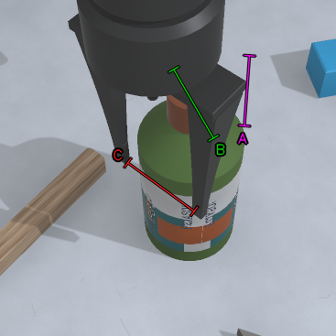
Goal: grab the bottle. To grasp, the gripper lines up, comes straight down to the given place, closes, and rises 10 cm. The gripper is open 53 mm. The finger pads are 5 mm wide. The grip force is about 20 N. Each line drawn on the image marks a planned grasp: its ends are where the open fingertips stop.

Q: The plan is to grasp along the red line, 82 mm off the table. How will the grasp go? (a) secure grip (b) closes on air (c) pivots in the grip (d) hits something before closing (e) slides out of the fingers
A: e
